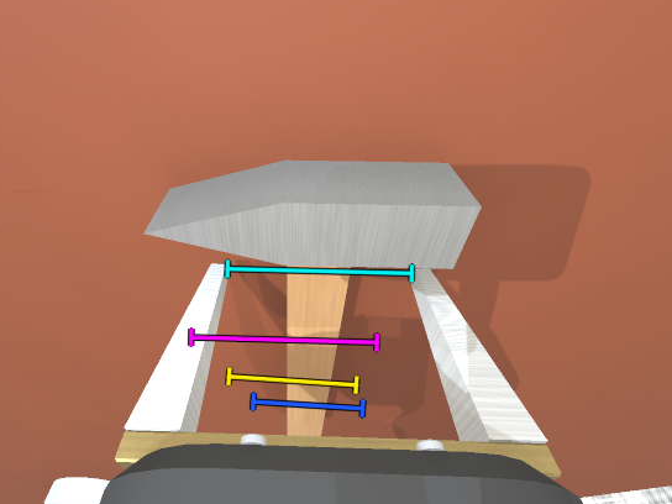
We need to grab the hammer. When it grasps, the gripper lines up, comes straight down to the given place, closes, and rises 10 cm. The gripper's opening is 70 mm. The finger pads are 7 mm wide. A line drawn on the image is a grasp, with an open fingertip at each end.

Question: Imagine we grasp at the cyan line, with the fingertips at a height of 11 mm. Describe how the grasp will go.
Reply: It's held firmly, and lifts cleanly.
